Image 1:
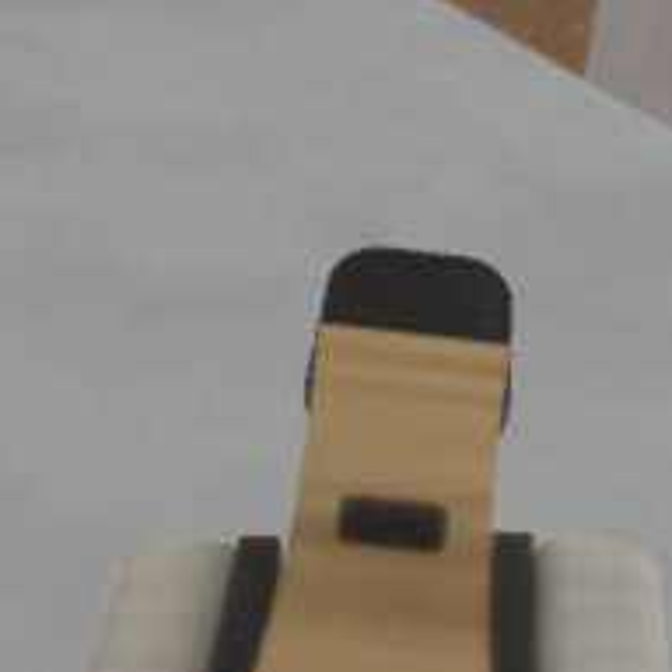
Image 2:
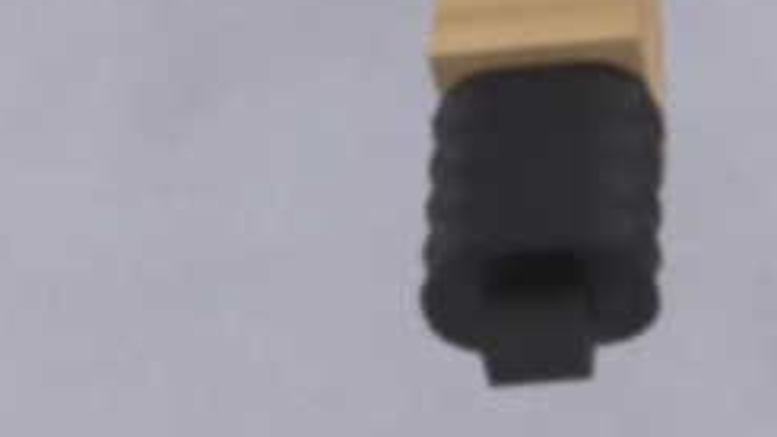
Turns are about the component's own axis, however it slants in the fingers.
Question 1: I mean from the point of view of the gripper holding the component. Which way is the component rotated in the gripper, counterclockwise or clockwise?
Clockwise

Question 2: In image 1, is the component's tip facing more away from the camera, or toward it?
Away

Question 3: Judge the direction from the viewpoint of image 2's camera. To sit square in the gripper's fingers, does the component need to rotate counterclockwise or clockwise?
Clockwise

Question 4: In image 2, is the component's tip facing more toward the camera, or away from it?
Toward
